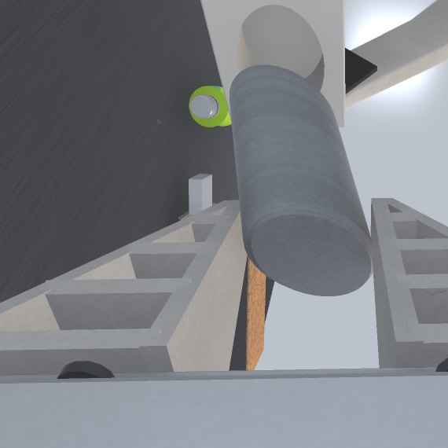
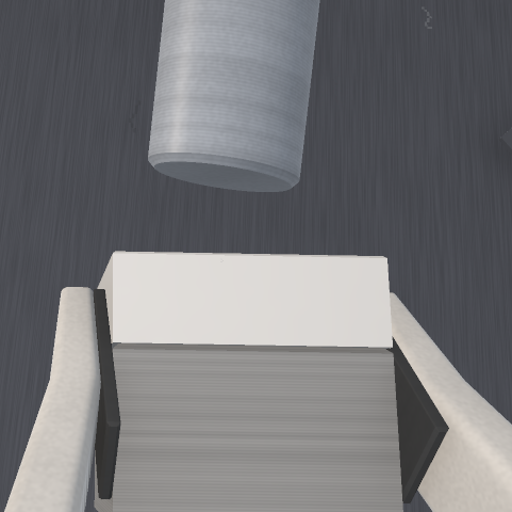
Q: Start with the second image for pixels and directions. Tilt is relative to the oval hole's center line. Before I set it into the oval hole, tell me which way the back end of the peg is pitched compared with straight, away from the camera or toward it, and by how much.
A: Toward the camera by 9°
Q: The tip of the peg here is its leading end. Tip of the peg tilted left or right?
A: Left
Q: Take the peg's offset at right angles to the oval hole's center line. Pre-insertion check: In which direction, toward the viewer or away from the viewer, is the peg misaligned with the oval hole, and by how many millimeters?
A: Toward the viewer, 2 mm
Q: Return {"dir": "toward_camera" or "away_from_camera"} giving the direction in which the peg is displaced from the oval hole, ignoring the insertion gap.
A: {"dir": "toward_camera"}
